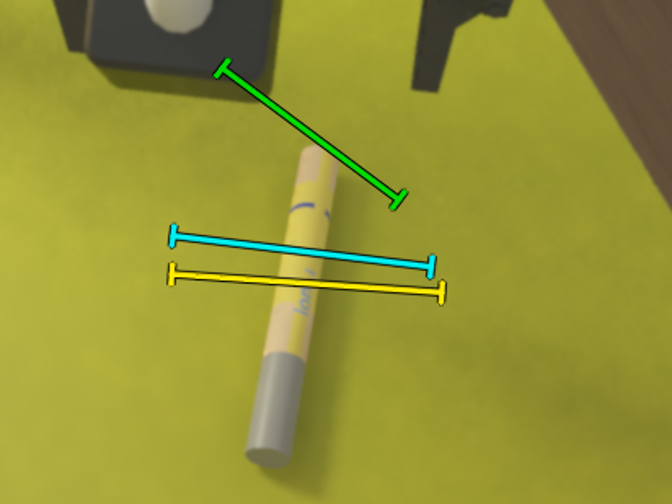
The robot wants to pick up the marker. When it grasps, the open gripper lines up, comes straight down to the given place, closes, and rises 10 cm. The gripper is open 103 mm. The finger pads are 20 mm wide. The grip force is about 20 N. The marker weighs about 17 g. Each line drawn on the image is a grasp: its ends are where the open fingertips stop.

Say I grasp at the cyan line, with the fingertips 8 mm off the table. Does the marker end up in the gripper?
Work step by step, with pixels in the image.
Open fingertips: (173, 235) and (431, 266)
Way in: clear.
The fingers overlap it by 8 mm from their tips.
Width at the pads: 15 mm
Once gripped, the pads press on it about 5° from head-on.
Weight: about 17 g
Center of mass: (295, 297), 22 mm horizontally from the middle of where it's gripped
The pads can hold that.
Answer: Yes
